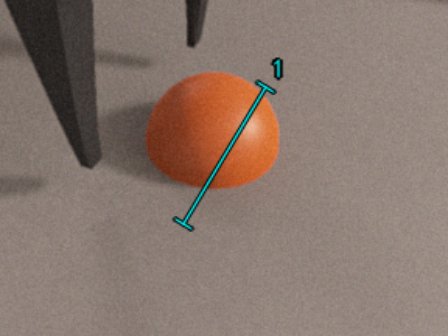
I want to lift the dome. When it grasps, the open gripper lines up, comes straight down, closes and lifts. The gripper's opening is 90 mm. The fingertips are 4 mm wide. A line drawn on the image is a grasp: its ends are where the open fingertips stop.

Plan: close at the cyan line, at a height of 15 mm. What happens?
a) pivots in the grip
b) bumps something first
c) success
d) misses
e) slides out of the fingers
e
